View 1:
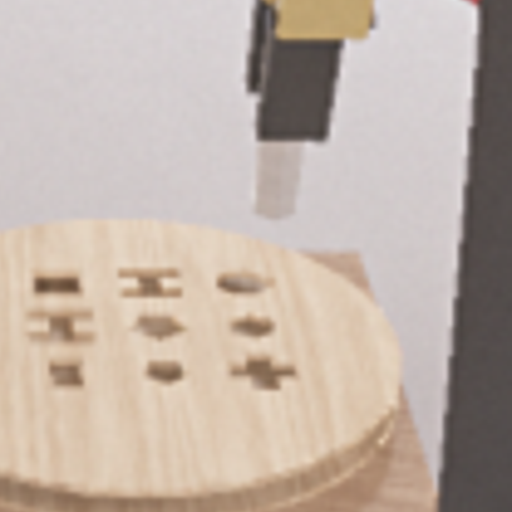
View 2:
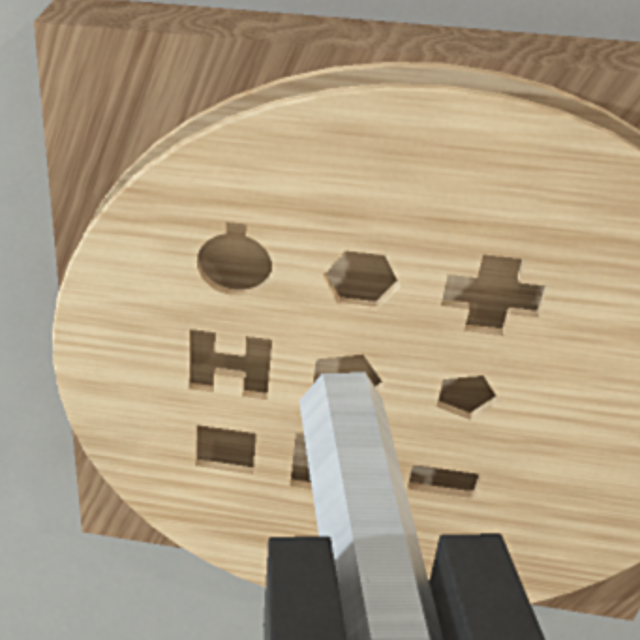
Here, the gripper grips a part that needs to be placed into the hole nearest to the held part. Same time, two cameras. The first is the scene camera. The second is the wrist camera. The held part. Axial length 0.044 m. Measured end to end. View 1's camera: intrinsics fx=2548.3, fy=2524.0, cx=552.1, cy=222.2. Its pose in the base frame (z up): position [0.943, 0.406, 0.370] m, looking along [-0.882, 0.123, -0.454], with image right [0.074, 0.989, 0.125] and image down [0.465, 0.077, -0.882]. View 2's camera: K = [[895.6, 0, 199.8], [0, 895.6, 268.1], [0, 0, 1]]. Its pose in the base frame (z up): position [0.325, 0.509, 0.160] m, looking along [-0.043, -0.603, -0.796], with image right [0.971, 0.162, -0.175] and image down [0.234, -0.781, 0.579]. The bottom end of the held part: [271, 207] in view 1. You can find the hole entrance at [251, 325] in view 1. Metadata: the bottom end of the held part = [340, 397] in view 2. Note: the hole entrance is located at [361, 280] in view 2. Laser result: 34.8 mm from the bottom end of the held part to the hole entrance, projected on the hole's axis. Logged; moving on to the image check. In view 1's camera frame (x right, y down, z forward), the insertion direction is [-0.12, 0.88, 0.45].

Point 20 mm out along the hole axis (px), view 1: [257, 261]
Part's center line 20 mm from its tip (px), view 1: [280, 148]
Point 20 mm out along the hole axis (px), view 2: [357, 351]
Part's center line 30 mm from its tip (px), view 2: [374, 566]
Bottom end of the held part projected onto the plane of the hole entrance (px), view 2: [350, 265]
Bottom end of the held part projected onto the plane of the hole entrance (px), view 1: [262, 321]

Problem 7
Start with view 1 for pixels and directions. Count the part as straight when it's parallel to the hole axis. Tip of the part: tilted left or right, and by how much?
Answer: Left by 2°

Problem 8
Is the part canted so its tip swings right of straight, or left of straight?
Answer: Left

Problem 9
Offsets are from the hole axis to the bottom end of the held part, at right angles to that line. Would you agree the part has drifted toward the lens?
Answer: No

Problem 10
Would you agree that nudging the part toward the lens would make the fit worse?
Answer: No

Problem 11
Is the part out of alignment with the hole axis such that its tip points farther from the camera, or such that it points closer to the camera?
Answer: Farther

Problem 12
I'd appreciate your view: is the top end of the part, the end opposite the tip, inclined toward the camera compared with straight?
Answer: Yes

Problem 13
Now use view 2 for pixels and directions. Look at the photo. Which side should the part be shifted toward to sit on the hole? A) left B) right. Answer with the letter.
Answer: B

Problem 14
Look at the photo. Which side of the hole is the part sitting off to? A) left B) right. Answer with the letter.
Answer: A
